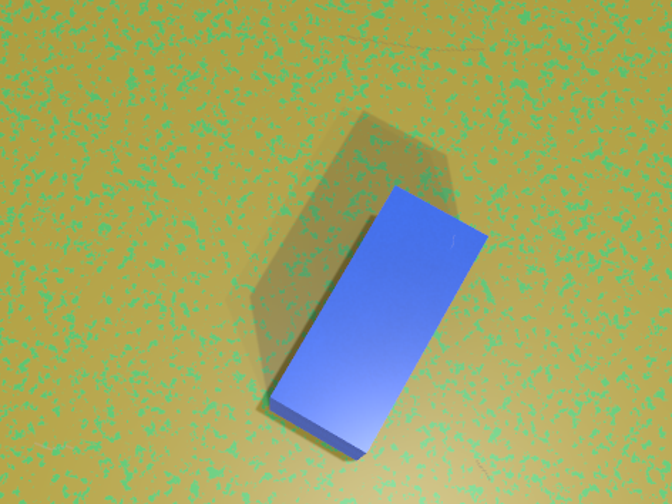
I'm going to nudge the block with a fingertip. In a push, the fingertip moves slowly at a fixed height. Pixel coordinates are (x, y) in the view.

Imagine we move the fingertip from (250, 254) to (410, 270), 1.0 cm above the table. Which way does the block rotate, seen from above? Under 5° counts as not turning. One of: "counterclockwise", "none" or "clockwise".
clockwise
